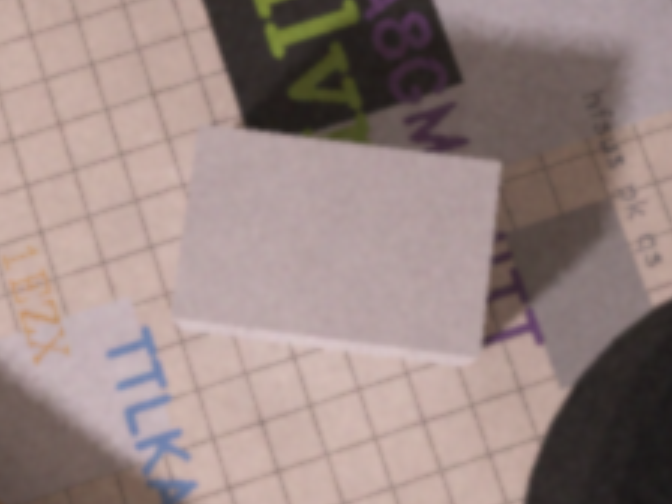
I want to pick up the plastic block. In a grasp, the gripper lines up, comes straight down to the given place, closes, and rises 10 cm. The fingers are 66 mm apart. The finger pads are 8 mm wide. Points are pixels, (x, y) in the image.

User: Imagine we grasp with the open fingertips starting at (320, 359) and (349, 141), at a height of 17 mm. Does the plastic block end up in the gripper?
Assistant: Yes.
